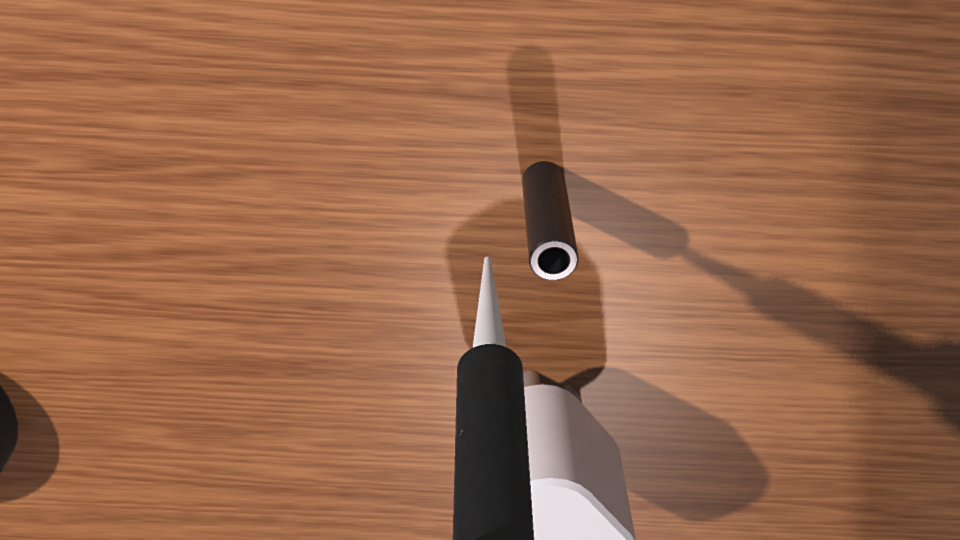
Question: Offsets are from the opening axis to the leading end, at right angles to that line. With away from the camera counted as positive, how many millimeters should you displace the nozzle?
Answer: 7.7 mm
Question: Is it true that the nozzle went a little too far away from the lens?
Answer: No
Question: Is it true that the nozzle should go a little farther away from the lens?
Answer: Yes
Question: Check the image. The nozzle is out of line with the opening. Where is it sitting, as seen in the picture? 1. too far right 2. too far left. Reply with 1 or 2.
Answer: 2
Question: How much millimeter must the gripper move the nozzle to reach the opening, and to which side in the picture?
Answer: 12.7 mm to the right
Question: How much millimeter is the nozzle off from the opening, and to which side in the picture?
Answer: 12.7 mm to the left
